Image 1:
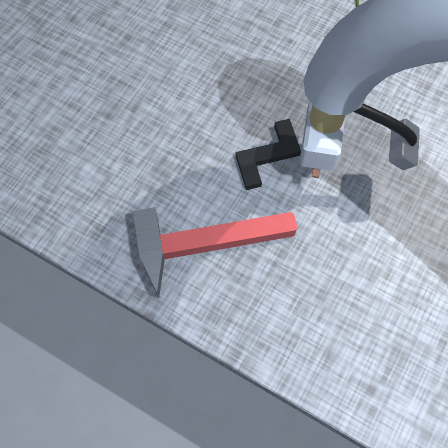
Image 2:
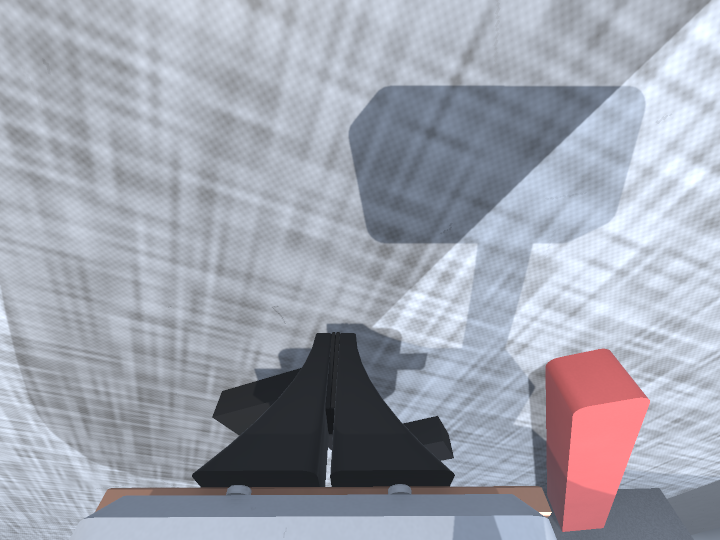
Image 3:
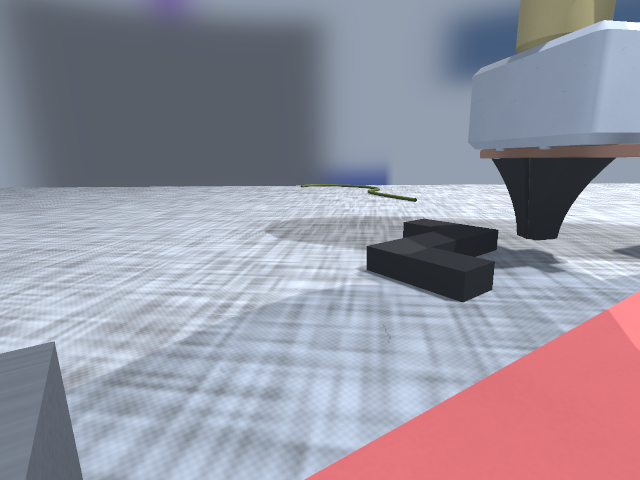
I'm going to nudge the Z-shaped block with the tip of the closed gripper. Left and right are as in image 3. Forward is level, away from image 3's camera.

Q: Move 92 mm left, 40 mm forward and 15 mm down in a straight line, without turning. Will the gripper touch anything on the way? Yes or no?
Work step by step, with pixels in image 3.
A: Path of the gripper's tip: [536, 237] to [376, 248]
Height above the table: 8 mm to -7 mm
After 16 mm, a finger hits the Z-shaped block at [497, 229].
Answer: Yes
